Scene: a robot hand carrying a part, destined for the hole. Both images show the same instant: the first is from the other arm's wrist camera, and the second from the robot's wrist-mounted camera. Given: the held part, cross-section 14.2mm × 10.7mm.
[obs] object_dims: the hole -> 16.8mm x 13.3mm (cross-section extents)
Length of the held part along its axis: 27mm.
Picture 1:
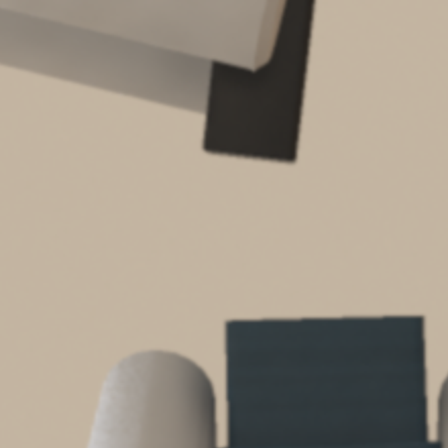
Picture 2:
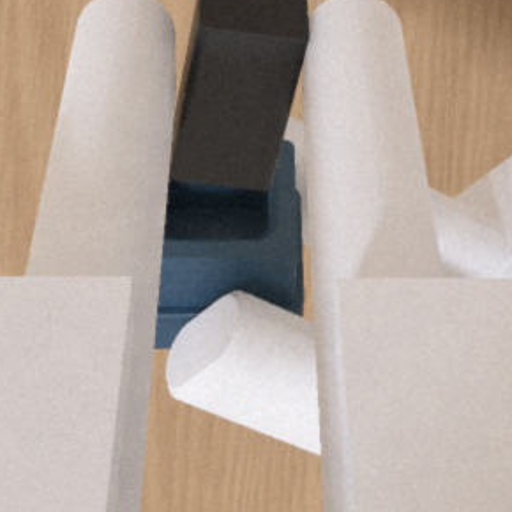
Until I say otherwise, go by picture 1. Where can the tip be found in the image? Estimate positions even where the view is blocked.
(250, 157)

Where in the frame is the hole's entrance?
(320, 327)

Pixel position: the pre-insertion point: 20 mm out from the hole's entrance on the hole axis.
(315, 157)

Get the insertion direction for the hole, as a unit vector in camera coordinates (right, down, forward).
[0.03, 0.99, -0.11]

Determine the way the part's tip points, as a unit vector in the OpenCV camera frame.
[-0.12, 0.99, 0.05]

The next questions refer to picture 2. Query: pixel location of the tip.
(220, 158)

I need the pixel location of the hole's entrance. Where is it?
(214, 196)

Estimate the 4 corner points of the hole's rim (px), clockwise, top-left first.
(161, 161), (268, 161), (269, 233), (157, 233)

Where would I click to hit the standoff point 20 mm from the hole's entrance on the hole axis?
(213, 114)

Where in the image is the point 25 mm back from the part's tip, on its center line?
(251, 21)

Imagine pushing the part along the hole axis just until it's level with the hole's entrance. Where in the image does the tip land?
(221, 239)

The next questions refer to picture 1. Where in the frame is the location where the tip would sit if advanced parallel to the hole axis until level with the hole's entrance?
(254, 328)

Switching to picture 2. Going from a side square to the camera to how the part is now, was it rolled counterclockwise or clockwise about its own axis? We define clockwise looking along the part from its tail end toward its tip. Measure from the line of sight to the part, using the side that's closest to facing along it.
Counterclockwise

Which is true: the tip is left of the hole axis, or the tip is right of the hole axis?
Right

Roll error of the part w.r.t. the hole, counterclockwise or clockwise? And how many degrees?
Clockwise, 0.6°

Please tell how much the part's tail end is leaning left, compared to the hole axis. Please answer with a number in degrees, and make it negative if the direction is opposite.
-9.5

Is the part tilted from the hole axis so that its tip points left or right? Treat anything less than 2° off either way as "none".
Left

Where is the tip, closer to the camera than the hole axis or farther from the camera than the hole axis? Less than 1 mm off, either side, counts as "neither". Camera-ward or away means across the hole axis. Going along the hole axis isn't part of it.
Closer

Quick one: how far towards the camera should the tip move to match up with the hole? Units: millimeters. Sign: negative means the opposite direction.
-8

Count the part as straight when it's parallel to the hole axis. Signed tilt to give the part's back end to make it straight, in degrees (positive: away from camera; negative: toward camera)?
-8.0°

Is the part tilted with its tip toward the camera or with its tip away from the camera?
It's tilted 8.0° with its tip toward the camera.
